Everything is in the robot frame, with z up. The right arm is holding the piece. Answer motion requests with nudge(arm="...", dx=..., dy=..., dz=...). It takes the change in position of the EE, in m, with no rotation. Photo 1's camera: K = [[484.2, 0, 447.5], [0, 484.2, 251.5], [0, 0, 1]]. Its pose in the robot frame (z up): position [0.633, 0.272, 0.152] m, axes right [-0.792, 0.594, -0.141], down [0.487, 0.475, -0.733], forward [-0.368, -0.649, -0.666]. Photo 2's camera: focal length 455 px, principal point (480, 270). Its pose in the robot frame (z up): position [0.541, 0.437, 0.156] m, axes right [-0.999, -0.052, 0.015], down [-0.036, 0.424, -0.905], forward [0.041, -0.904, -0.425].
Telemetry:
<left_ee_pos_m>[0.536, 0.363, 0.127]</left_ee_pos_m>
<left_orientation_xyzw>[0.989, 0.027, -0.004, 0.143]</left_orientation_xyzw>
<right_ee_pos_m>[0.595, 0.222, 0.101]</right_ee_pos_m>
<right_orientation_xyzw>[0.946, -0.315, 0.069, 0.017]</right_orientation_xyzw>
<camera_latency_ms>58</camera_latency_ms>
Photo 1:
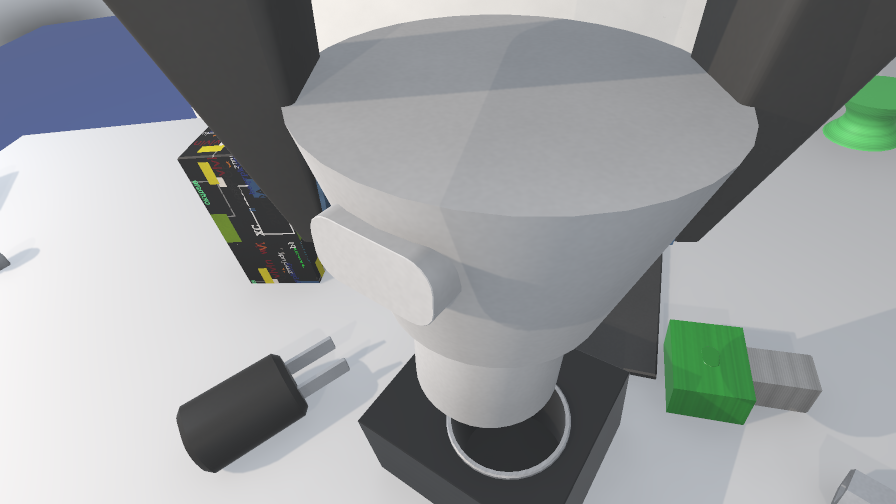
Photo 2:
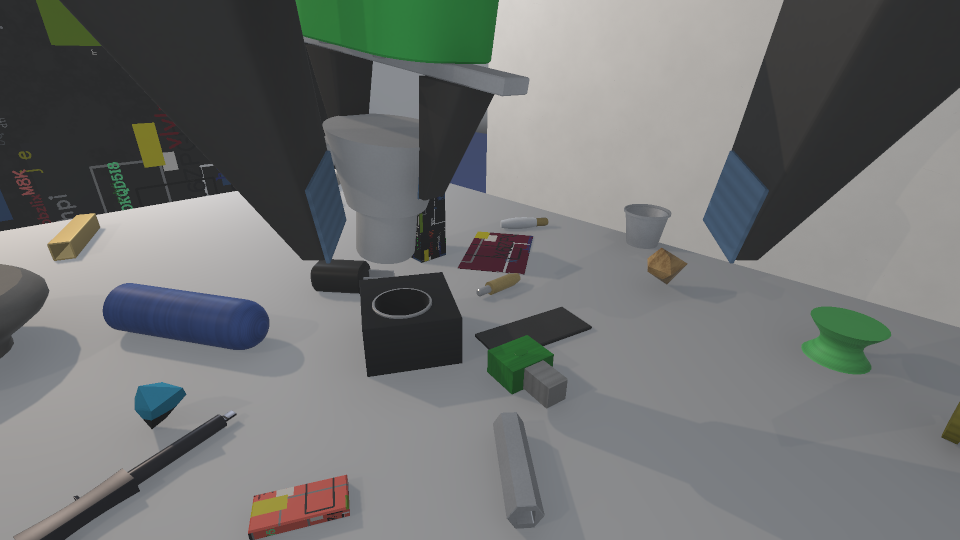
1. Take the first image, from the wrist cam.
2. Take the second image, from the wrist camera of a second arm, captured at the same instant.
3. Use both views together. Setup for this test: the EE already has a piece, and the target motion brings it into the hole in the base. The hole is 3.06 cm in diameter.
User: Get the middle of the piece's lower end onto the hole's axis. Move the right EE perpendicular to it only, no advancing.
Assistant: nudge(arm="right", dx=-0.006, dy=-0.003, dz=0.000)
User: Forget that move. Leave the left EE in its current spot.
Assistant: nudge(arm="left", dx=0.000, dy=0.000, dz=0.000)
